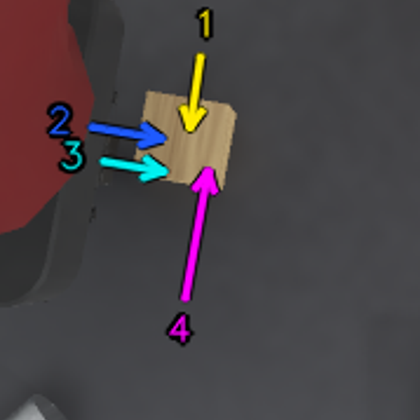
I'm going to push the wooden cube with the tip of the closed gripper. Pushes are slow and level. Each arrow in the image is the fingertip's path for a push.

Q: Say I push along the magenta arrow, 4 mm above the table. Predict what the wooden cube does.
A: It slides, and turns counterclockwise by about 15° (seen from above).
